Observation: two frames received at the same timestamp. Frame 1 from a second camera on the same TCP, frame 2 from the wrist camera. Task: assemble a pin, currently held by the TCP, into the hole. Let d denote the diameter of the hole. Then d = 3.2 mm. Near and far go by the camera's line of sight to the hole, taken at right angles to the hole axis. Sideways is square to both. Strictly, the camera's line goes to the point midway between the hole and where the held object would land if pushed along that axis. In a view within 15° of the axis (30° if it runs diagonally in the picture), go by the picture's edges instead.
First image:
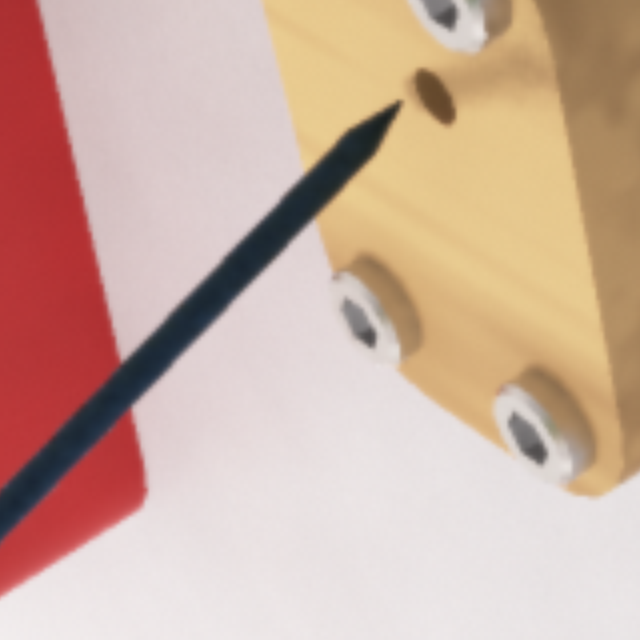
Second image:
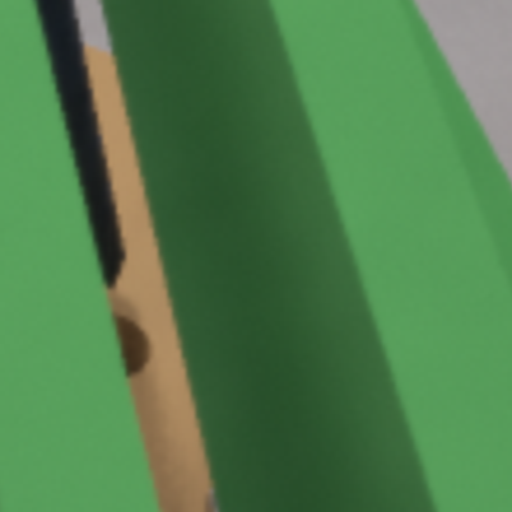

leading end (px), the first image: [401, 101]
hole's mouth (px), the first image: [434, 97]
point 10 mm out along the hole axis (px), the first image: [264, 203]
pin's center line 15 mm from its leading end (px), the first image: [188, 321]
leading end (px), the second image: [110, 288]
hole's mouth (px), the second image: [115, 345]
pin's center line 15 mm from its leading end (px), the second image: [73, 109]
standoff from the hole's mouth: 0.04 cm
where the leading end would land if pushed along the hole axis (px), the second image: [109, 292]
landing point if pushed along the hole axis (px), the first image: [408, 97]
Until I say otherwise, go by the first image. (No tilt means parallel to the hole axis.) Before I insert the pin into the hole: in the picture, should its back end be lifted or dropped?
Lifted
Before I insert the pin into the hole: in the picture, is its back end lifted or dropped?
Dropped
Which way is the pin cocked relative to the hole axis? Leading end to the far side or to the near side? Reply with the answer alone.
near side
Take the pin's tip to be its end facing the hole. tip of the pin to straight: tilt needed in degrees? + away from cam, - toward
+5°
